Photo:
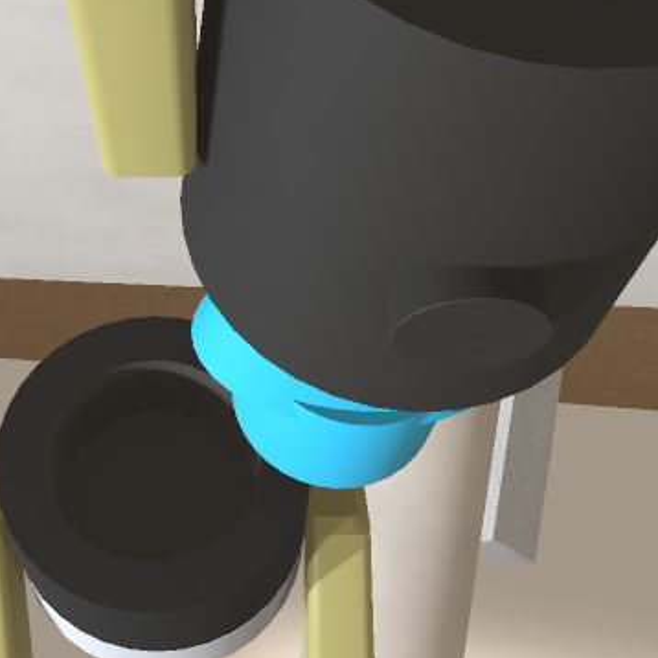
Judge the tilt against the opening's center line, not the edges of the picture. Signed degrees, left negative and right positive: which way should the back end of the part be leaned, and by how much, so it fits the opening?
-5°

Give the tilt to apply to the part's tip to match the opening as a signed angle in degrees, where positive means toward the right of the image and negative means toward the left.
+5°

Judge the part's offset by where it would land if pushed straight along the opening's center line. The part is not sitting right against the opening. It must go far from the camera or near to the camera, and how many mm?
Near to the camera, by 4.9 mm.

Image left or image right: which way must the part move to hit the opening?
Image left

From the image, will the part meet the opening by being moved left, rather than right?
Yes
